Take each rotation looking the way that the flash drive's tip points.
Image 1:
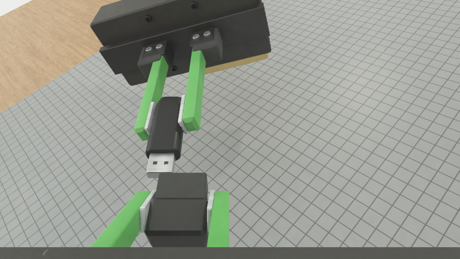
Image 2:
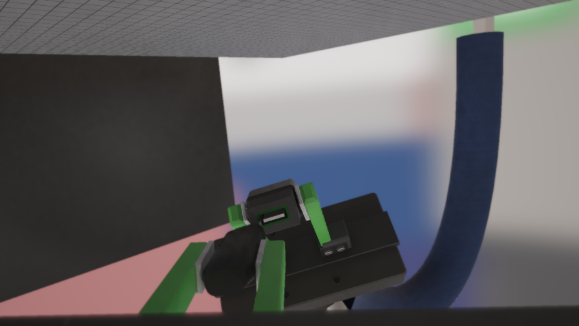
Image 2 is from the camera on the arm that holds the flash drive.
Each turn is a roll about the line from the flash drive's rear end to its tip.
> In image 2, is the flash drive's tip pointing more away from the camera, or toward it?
Away
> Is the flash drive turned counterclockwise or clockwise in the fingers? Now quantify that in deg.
17° counterclockwise
